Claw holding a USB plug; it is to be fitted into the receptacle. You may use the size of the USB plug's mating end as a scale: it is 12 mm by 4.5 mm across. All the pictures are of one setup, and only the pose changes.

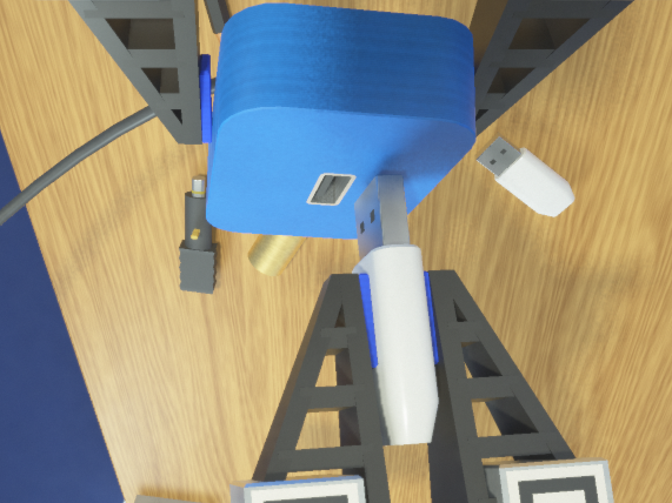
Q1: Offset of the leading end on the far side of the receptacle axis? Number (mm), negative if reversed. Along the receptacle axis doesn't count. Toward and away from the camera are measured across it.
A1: -5
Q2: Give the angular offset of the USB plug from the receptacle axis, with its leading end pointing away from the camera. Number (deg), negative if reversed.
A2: -1
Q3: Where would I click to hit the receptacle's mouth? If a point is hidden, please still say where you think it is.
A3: [330, 190]
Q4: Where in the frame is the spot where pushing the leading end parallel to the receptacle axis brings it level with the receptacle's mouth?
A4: [376, 175]
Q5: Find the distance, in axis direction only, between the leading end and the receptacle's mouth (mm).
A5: 2 mm

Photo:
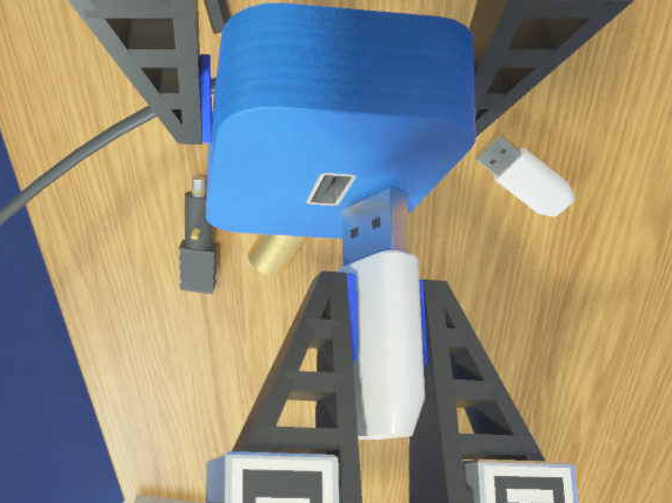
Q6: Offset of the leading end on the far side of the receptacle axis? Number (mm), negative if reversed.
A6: 4
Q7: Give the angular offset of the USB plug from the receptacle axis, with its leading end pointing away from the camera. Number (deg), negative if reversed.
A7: 3
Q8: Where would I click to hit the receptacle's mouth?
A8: [330, 190]
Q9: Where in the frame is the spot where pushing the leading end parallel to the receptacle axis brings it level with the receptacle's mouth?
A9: [373, 197]
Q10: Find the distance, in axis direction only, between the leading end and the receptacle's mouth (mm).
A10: 1 mm

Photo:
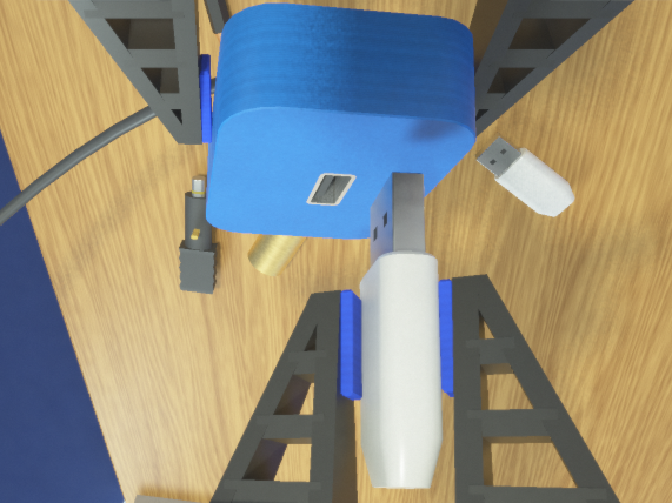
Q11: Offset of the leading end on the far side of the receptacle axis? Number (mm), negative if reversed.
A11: -18
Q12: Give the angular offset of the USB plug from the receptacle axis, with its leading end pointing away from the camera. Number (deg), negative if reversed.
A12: 3
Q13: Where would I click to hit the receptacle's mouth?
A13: [330, 190]
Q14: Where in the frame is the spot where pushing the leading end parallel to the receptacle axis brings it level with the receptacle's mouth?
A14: [394, 136]
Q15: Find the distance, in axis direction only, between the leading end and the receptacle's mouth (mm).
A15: 8 mm

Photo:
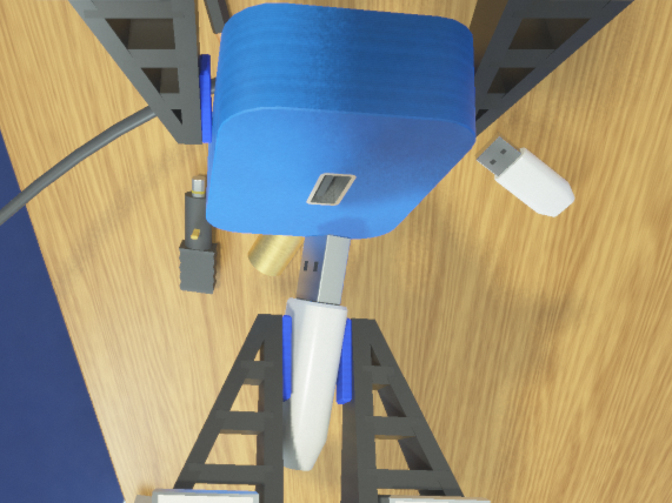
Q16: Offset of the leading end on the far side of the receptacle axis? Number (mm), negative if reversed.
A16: 4
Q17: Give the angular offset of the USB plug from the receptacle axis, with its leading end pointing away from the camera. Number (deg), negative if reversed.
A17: -15
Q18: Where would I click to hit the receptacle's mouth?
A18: [330, 190]
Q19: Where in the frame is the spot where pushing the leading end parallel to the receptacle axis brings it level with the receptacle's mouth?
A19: [327, 199]
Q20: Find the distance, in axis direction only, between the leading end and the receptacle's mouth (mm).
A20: 7 mm

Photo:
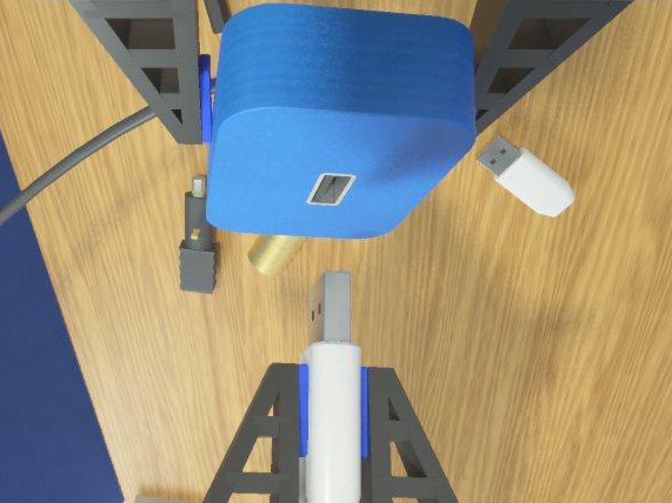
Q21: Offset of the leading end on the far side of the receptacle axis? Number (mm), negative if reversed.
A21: 0
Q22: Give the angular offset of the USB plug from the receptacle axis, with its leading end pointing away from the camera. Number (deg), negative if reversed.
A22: 0
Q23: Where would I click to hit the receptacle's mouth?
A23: [330, 190]
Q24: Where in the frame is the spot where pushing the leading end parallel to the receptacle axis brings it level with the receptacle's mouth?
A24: [330, 190]
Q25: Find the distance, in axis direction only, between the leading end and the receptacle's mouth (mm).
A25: 17 mm

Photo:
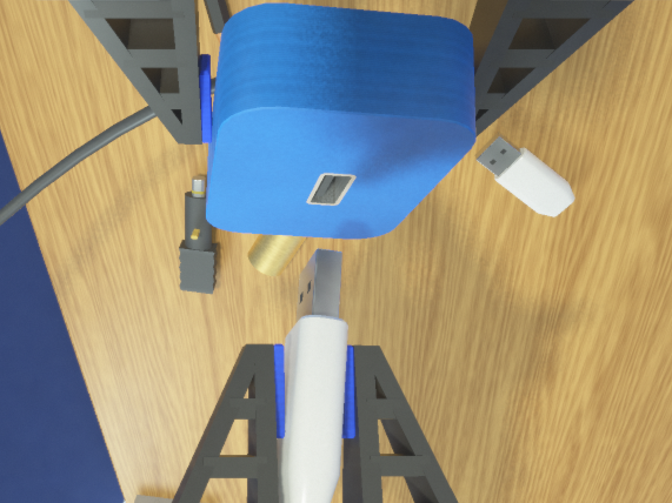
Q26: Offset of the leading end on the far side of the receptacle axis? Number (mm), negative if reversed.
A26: -1
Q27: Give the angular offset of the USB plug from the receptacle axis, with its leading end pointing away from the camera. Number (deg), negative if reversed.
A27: 7
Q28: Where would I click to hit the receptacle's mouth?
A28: [330, 190]
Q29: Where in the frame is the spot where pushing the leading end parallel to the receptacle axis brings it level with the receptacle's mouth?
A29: [321, 188]
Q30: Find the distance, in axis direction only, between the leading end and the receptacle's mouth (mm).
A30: 14 mm

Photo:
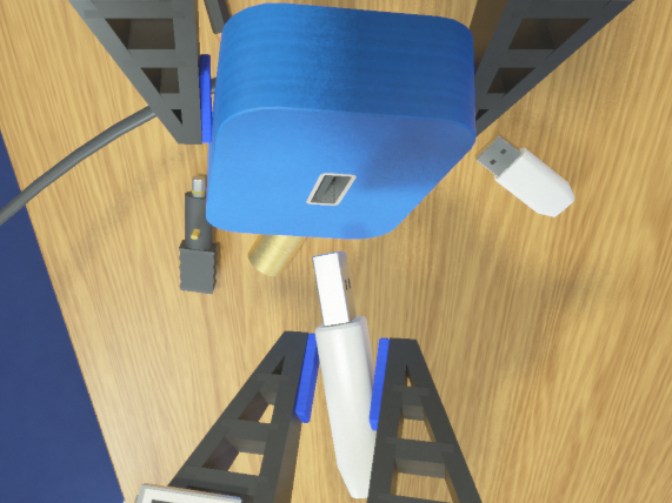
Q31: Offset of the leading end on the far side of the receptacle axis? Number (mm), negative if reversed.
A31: 0
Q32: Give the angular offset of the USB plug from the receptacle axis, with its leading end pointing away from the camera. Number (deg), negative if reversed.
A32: -16
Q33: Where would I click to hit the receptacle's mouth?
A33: [330, 190]
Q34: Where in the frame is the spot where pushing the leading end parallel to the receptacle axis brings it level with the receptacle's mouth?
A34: [329, 189]
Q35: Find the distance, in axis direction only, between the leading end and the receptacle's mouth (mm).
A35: 12 mm

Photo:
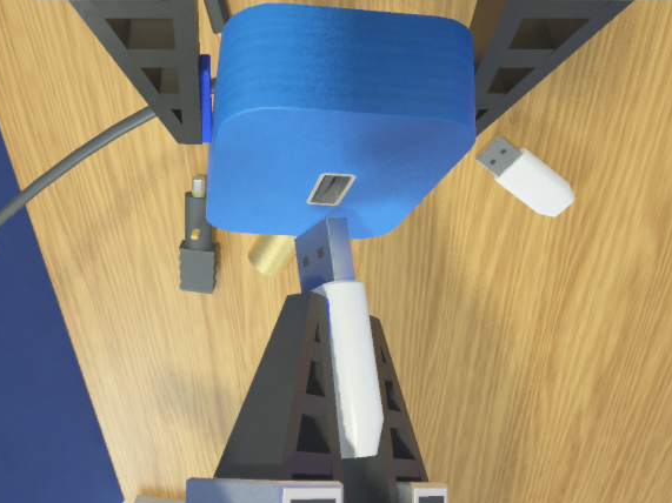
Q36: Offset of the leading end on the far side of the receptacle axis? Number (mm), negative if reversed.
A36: 7
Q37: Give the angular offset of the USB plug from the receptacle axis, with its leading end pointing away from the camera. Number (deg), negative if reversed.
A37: -2
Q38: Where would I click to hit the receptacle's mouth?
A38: [330, 190]
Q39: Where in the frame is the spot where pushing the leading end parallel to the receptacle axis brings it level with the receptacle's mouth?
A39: [319, 204]
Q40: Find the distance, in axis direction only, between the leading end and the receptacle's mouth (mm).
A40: 5 mm
